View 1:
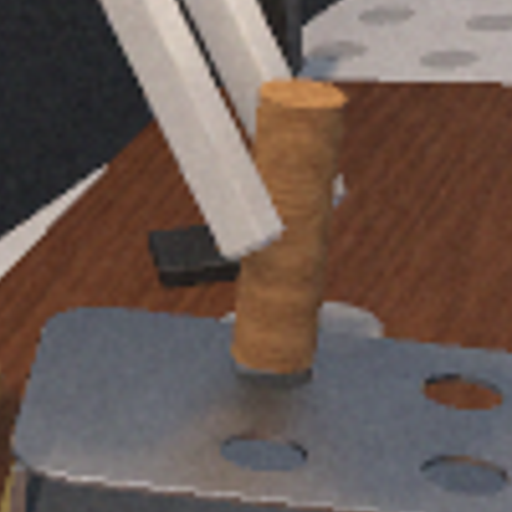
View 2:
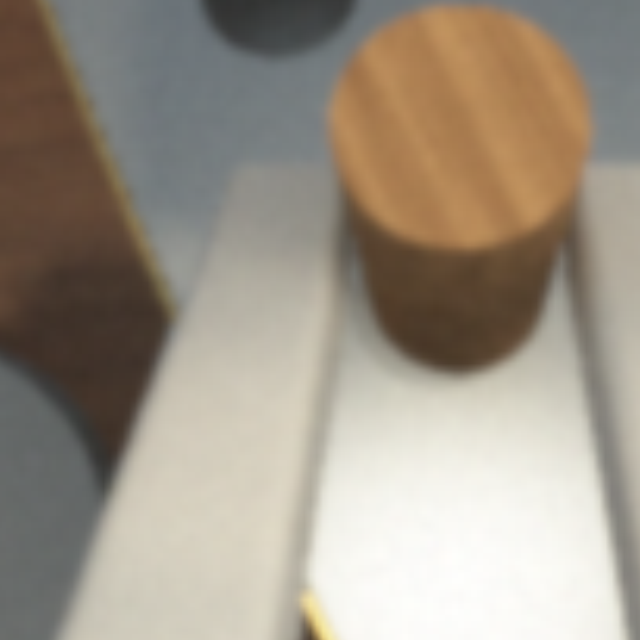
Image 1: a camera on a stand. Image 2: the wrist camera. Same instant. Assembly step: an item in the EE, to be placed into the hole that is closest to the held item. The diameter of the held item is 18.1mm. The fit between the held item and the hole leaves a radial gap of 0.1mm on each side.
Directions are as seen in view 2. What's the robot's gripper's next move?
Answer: Shift the item 2.0 mm to the left and 0.7 mm toward the bottom of the picture. Then push it straight in.
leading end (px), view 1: (273, 355)
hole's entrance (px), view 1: (272, 370)
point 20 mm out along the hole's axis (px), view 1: (282, 285)
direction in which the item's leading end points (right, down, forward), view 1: [-0.12, 0.90, 0.41]
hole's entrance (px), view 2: (438, 304)
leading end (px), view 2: (457, 290)
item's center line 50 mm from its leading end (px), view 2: (459, 161)
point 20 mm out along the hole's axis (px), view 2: (436, 265)
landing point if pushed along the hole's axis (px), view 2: (457, 298)
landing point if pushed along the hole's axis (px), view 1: (270, 374)
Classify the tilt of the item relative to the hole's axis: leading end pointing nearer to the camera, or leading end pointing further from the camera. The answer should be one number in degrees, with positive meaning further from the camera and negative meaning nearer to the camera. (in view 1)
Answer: 0
